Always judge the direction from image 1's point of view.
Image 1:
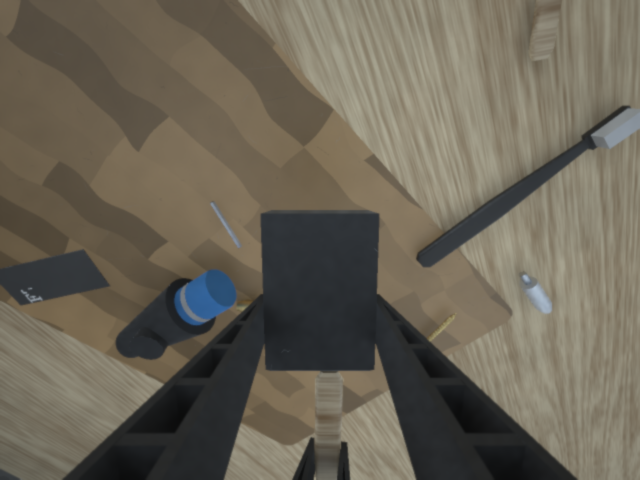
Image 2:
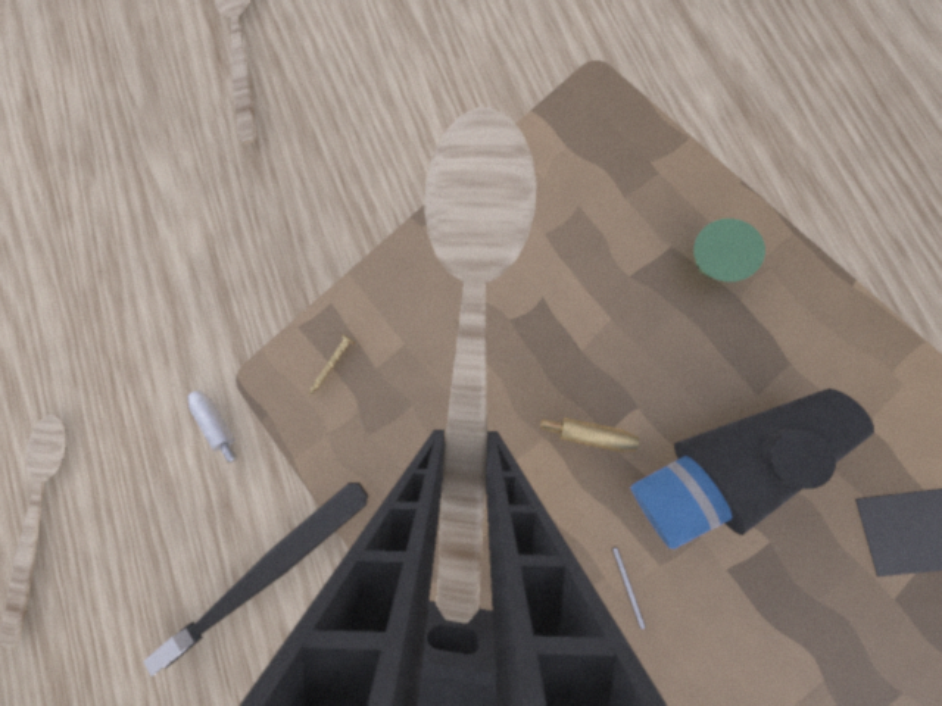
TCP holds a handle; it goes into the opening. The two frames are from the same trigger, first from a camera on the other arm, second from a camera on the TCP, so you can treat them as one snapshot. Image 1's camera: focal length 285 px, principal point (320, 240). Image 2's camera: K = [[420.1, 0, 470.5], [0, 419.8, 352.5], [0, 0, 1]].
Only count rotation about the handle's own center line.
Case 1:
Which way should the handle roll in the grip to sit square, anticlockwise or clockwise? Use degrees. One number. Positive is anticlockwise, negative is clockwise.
-9.5
